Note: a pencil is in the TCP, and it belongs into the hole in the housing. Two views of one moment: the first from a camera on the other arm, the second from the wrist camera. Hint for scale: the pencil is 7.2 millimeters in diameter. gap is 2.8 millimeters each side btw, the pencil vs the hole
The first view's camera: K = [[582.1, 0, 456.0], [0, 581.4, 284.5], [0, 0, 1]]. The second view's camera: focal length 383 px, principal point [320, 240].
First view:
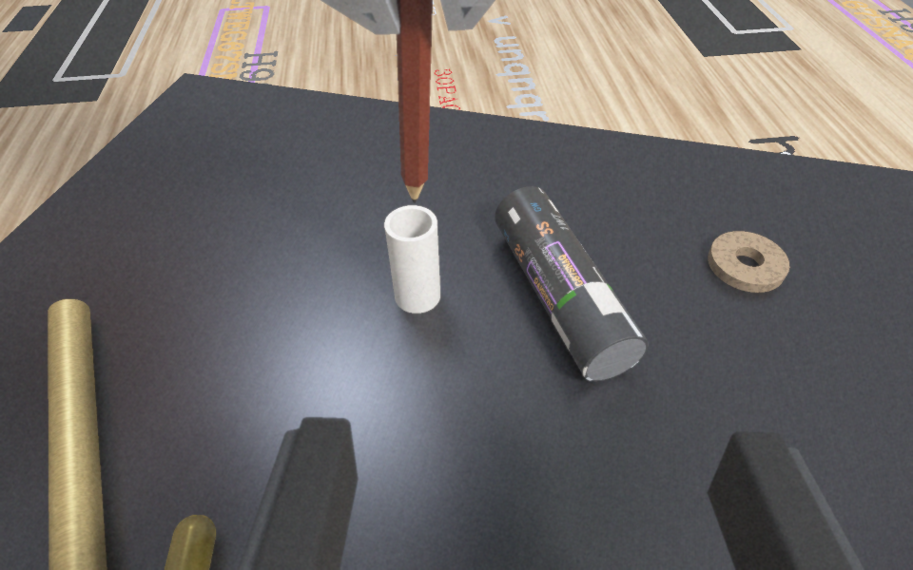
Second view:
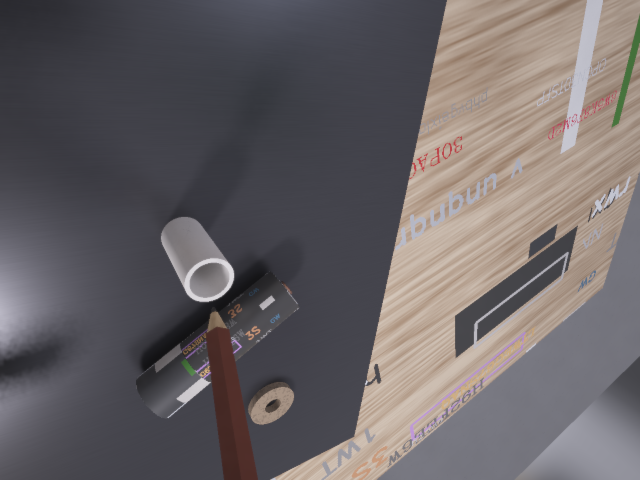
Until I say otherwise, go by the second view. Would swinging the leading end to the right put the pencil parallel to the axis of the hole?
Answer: no

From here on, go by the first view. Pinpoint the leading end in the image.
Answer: [414, 202]

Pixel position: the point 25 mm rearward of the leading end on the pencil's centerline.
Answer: [414, 141]

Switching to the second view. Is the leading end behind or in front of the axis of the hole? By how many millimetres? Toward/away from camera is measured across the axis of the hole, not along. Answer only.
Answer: 1.5 mm behind

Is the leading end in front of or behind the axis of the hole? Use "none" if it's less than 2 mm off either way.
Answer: none

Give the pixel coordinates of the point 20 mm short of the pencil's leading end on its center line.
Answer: [222, 361]

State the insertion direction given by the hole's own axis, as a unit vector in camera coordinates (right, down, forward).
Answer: [-0.52, -0.42, 0.74]

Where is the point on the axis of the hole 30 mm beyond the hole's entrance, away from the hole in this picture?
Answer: [245, 338]

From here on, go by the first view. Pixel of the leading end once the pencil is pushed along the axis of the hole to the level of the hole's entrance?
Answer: [416, 229]

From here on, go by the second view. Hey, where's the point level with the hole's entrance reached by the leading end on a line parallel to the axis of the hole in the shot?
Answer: [202, 288]

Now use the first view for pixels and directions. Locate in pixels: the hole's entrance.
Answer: [410, 223]

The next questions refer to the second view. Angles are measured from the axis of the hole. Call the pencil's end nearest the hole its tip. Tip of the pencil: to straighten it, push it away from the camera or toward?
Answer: Away

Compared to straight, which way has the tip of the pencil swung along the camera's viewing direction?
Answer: Toward the camera

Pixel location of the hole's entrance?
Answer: [210, 280]

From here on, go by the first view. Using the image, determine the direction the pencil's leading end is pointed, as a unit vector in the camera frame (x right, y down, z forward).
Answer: [-0.06, 0.47, 0.88]

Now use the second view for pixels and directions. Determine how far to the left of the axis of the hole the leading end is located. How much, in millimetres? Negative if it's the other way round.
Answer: +3.2

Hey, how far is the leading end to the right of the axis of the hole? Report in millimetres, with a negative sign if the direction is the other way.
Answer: -3.2

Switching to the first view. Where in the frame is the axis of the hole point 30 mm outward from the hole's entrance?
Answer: [402, 138]

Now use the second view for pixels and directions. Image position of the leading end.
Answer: [213, 307]

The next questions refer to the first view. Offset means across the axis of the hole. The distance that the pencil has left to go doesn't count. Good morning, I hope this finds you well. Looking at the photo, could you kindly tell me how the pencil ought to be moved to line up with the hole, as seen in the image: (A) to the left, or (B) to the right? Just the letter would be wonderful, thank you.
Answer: A

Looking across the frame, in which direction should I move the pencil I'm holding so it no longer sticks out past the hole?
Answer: To the left.

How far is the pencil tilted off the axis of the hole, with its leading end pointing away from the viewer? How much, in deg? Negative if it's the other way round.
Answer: +13

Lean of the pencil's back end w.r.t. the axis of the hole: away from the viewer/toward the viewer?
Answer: toward
